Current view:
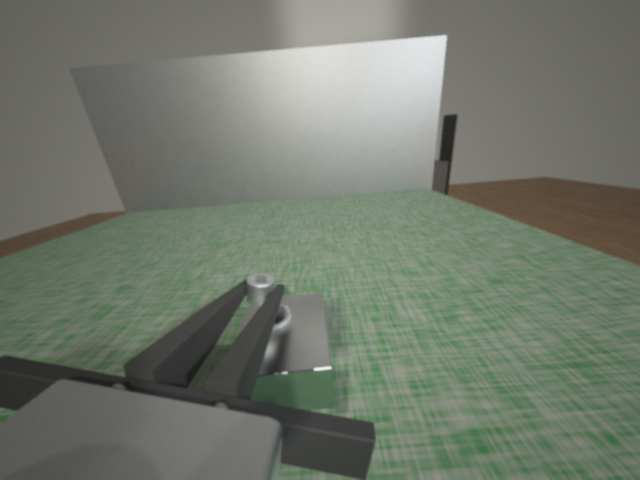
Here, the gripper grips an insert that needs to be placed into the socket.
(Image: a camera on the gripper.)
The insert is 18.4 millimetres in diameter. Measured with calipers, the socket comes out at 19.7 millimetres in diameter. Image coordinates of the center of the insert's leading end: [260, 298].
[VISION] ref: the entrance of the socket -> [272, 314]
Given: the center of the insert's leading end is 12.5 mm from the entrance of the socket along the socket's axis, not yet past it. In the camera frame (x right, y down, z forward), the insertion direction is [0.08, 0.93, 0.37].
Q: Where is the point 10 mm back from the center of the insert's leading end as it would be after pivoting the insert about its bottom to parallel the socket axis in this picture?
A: [257, 285]
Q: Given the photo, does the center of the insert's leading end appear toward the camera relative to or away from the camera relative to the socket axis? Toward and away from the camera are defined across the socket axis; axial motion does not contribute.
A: Away
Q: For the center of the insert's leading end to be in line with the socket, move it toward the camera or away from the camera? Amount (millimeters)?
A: Toward, 4.2 mm
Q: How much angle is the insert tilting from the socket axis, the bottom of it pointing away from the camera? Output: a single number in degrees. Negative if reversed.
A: -0.5
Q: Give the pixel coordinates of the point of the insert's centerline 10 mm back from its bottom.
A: [260, 285]
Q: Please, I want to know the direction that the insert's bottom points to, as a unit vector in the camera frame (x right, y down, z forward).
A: [-0.11, 0.95, 0.30]
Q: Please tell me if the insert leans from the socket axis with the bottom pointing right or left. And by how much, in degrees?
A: Left, 11.2 degrees
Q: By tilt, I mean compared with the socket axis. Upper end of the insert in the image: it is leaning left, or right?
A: right
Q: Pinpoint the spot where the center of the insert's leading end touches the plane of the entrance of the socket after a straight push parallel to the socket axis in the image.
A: [263, 313]
